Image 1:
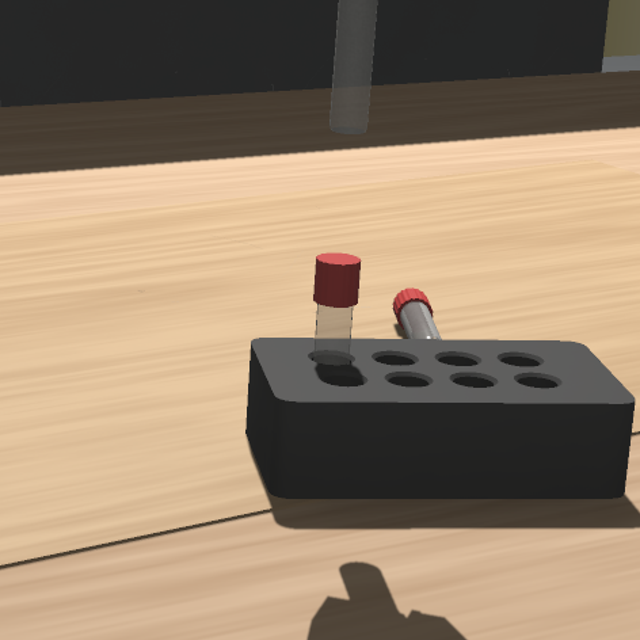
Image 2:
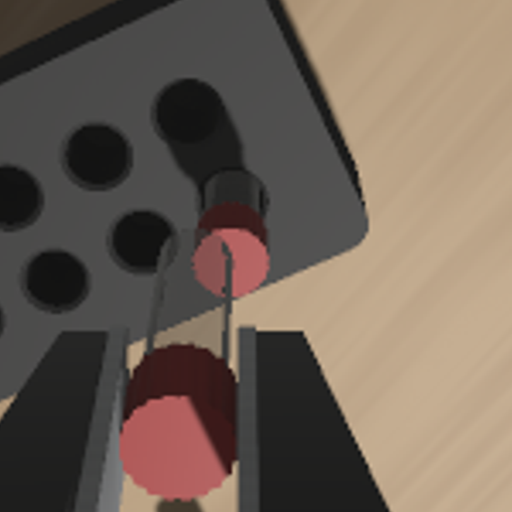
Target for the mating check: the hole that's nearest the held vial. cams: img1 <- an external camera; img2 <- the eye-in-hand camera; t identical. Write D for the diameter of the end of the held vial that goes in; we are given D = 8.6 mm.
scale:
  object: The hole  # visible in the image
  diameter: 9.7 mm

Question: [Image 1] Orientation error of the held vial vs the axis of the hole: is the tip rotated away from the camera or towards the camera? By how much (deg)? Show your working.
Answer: If it were straight, the held vial would be seen about 78° from end-on
It's seen about 78° from end-on
Its rear end leans 78 - 78 = 0°
Answer: 0°
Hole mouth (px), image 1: (343, 378)
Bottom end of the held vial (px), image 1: (348, 130)
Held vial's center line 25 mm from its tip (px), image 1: (356, 20)
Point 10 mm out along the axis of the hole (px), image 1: (346, 337)
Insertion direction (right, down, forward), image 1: [-0.06, 0.96, 0.29]
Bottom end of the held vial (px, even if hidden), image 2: (196, 259)
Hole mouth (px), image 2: (187, 114)
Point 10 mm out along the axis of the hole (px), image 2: (185, 134)
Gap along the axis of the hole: 58.8 mm
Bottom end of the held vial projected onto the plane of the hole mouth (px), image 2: (207, 111)
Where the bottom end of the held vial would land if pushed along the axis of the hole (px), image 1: (330, 377)
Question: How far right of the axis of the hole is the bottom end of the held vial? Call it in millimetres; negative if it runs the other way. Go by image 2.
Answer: 2.9
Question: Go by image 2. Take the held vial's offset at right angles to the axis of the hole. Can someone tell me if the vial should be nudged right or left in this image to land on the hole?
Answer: It should be nudged left.
